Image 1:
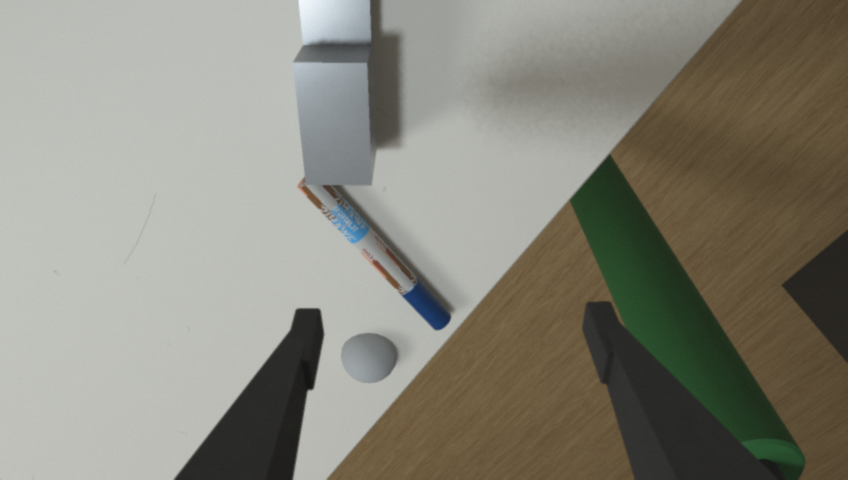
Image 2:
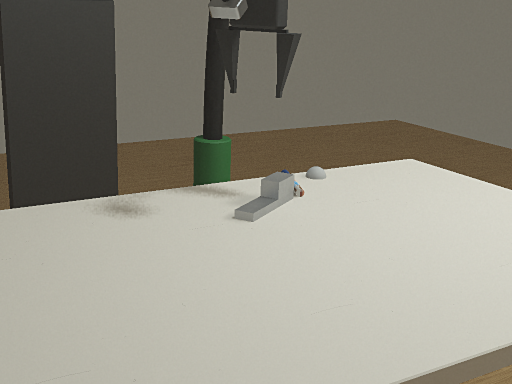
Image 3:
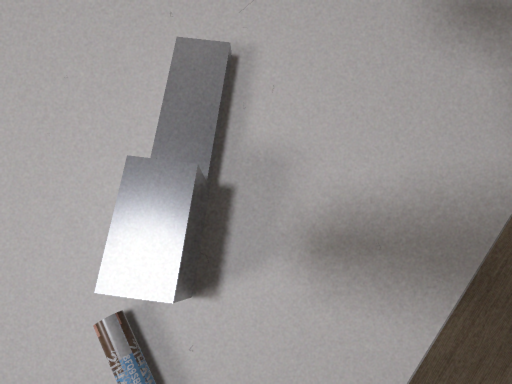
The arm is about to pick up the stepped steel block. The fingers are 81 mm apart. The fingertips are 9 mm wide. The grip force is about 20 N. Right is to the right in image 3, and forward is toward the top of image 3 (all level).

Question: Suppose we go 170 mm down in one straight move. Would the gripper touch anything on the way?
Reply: Yes
